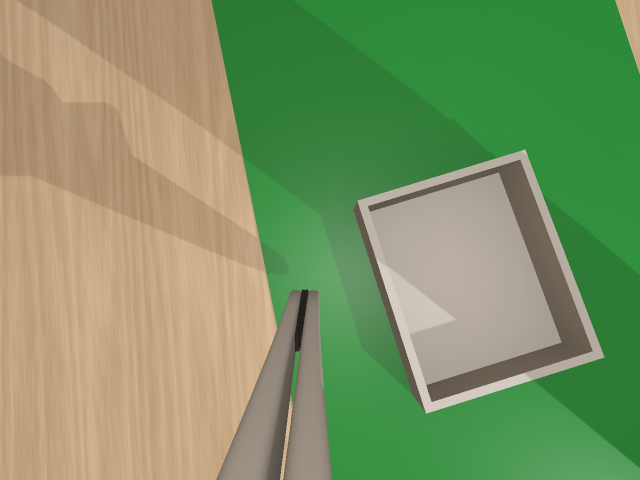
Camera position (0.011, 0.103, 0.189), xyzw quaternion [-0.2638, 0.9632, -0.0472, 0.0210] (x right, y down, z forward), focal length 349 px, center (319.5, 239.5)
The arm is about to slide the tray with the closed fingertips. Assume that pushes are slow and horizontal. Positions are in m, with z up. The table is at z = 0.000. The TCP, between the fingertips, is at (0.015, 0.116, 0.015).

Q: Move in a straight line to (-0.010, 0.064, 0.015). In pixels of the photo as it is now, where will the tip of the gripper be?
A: (401, 230)

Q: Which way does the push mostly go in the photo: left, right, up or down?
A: right

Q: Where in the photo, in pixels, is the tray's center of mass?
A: (463, 276)

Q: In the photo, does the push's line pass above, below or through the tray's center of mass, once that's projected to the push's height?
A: Above it

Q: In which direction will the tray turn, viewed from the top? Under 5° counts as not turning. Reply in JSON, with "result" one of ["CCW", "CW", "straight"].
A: {"result": "CW"}
